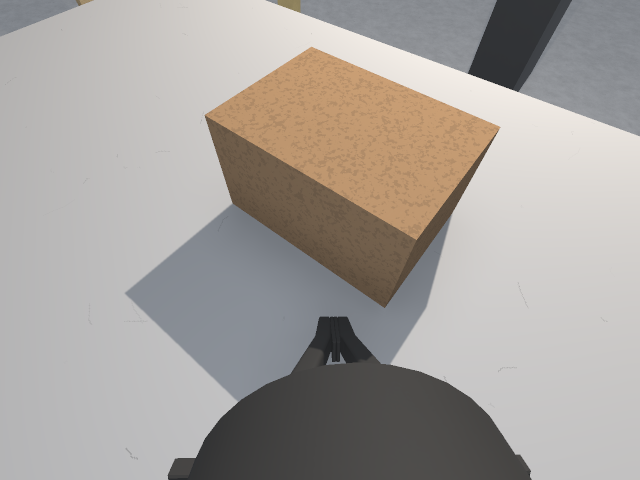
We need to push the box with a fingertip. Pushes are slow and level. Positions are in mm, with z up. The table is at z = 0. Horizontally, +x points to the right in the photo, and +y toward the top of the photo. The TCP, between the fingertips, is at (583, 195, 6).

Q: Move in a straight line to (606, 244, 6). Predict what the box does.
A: It slides, and turns counterclockwise by about 20° (seen from above).

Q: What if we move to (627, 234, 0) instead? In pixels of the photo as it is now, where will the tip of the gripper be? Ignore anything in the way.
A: (404, 266)
